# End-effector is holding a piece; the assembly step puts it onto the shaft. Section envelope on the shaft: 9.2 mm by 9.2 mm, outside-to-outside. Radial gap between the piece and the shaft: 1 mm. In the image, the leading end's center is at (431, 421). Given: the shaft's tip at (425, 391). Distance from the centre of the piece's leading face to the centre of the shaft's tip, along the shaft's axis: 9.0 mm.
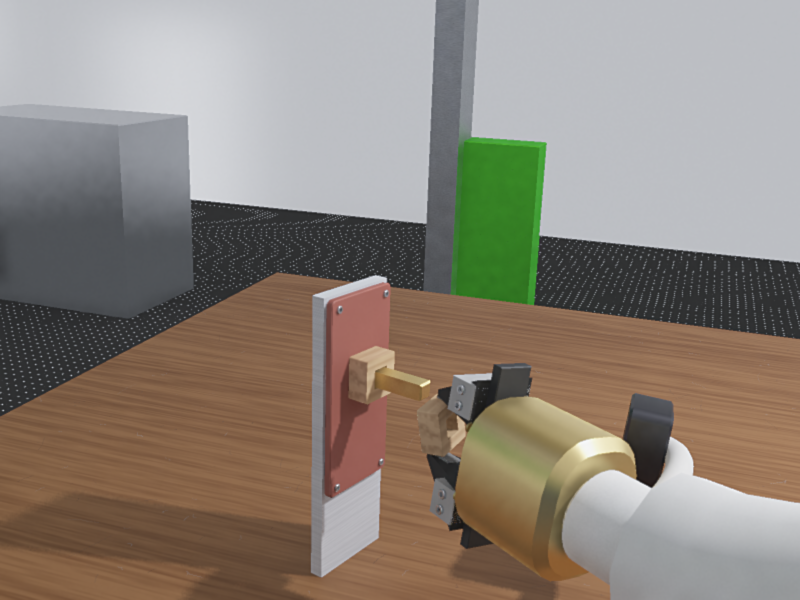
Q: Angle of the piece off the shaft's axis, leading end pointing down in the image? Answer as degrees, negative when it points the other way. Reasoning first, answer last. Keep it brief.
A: Leading end at (431, 421)
10 mm back along its center line: (447, 424)
If it were straight, that would be at (446, 427)
The difference has a component of 2.6 px up in the image
At about 1.94 px/mm, that's 2.6 / 1.94 = 1.3 mm
Its rear end leans asin(1.3 / 10) = 7° that way, so its leading end points down in the image
Answer: 7
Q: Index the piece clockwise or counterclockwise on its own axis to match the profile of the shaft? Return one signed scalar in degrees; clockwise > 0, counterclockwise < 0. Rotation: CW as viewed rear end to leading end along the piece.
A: 6
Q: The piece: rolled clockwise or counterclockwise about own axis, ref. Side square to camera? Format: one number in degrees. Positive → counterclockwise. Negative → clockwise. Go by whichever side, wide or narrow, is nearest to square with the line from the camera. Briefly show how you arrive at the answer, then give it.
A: Across its leading end, its midline runs from (428, 400) to (433, 442)
Square to the camera, that would run from (434, 398) to (427, 445)
So it's rolled about 30° counterclockwise
Answer: 30
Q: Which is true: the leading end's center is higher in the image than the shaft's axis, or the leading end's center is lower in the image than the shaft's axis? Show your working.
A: Leading end at (431, 421), shaft at (425, 391)
Gap along the axis ≈ 9.0 mm
Pushed straight on, it lands at (416, 417)
Its miss has a component of 27.5 px down in the image
Scale that way ≈ 1.89 px/mm
Offset = 27.5 / 1.89 = 14.6 mm
Answer: lower
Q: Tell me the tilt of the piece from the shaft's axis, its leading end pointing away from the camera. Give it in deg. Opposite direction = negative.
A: 0
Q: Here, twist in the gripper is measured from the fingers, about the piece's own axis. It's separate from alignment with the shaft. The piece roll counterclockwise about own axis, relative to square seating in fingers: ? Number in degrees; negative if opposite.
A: 15
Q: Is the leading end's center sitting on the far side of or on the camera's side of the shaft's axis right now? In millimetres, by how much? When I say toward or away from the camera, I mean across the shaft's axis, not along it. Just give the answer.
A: 1.0 mm to the camera's side
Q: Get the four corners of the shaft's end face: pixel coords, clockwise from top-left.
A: (422, 386), (430, 382), (429, 395), (421, 399)
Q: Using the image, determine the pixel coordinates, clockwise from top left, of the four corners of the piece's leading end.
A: (416, 410), (440, 390), (444, 432), (421, 453)
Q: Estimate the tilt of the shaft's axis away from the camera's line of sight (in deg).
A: 59
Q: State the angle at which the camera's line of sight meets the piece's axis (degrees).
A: 60
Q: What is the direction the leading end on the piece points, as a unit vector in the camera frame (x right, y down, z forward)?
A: [-0.84, -0.07, 0.54]
